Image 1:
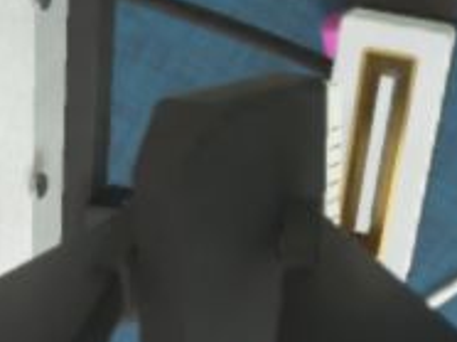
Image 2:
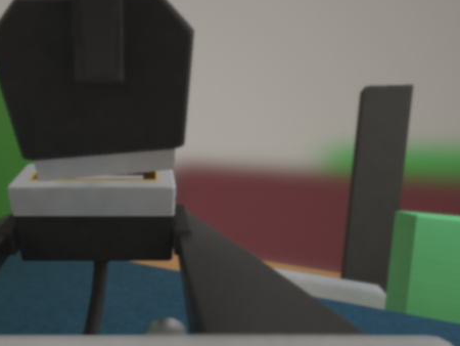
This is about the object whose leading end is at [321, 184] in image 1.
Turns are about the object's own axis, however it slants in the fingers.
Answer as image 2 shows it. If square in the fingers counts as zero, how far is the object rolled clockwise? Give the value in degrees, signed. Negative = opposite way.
1
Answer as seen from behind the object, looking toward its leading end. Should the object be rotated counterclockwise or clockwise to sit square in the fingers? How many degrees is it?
1° counterclockwise
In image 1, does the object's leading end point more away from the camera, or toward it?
away
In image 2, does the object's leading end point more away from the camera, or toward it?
away
